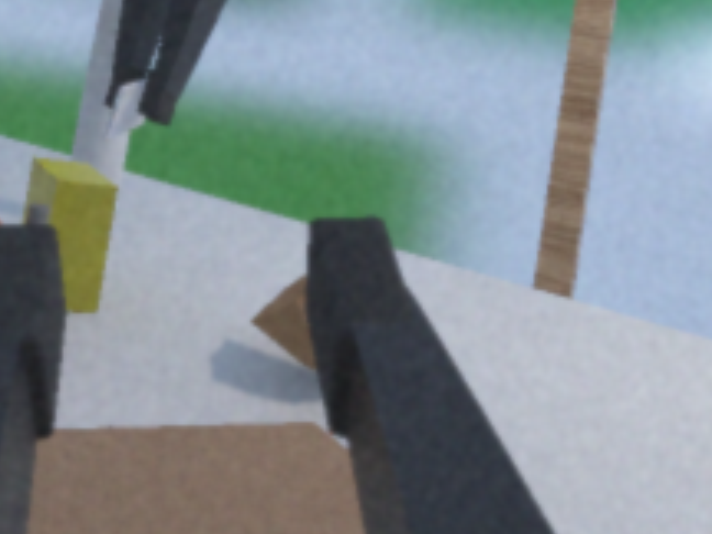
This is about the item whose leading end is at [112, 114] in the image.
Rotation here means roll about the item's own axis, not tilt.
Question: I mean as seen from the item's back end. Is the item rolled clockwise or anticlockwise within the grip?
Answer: anticlockwise
